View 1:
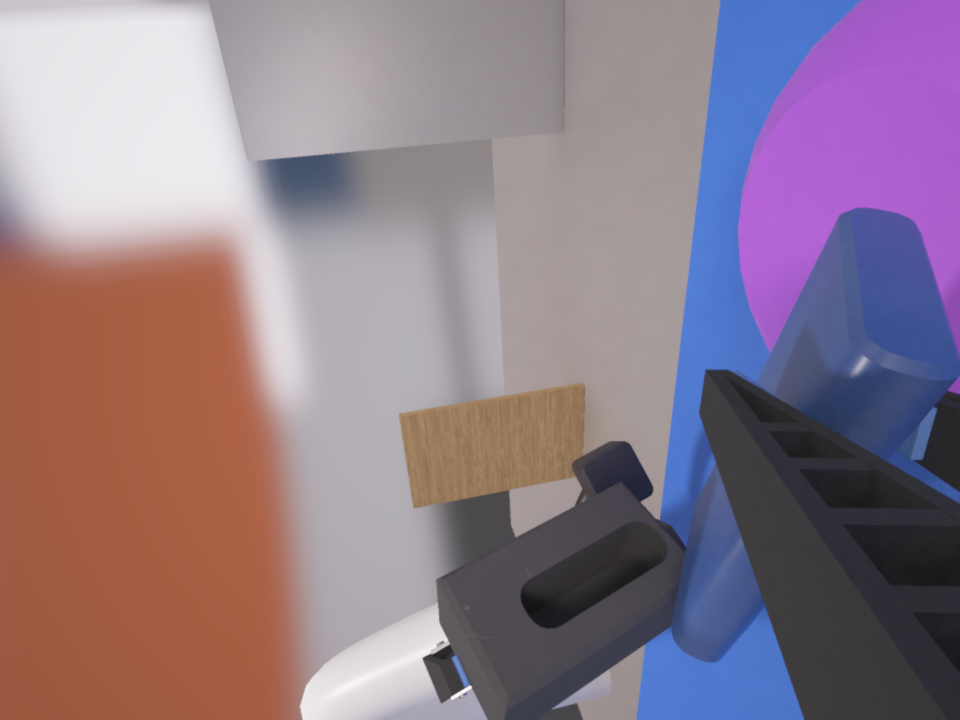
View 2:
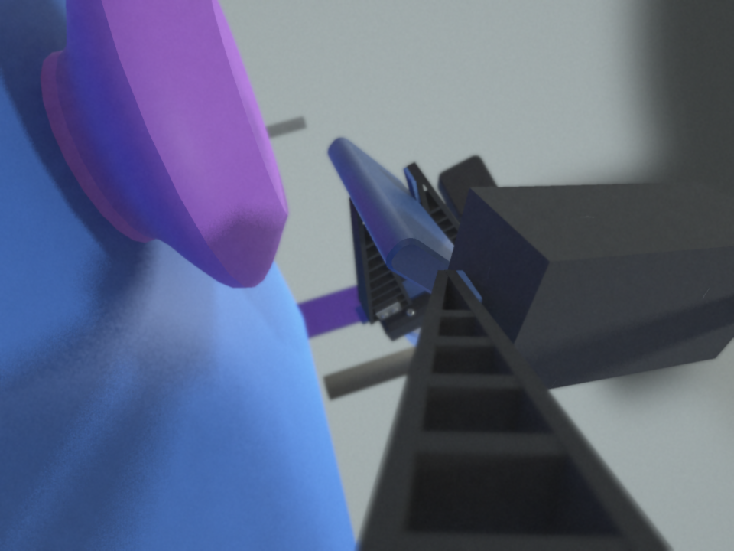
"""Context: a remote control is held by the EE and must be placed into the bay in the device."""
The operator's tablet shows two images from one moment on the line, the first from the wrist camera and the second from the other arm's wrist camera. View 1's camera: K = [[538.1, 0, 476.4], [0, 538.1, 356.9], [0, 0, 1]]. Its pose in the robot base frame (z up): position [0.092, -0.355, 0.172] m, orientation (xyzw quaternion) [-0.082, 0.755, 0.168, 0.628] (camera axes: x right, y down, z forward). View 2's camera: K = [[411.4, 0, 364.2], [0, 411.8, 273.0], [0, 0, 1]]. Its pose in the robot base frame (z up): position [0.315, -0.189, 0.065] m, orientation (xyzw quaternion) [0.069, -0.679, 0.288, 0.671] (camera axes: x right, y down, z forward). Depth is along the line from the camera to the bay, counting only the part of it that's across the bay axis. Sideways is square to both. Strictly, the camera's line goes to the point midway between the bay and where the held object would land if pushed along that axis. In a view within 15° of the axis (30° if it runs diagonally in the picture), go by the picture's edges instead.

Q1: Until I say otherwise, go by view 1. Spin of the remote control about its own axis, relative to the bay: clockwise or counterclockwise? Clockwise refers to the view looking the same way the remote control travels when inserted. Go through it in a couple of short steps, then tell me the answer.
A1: Across its tip, its midline runs from (687, 565) to (726, 581)
Matched to the bay, that would run from (692, 557) to (721, 589)
So it's rolled about 35° counterclockwise
=> Counterclockwise
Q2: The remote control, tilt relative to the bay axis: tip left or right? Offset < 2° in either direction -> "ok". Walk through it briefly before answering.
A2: Tip at (706, 573)
50 mm back along its center line: (779, 455)
If it were straight, that would be at (779, 455)
The difference has a component of 0.0 px left
At about 5.62 px/mm, that's 0.0 / 5.62 = 0.0 mm
Its back end leans asin(0.0 / 50) = 0° that way
=> ok
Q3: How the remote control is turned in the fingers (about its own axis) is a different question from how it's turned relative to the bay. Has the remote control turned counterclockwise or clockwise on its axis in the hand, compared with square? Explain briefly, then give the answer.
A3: Across its tip, its midline runs from (687, 565) to (726, 581)
Square in the fingers, that would run from (688, 572) to (725, 573)
So it's rolled about 25° clockwise
=> Clockwise
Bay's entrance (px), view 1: (596, 570)
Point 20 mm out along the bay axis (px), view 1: (608, 535)
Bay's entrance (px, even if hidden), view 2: (538, 252)
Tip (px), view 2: (443, 281)
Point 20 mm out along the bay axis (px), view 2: (501, 219)
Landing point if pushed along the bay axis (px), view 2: (464, 311)
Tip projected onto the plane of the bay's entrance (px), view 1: (691, 598)
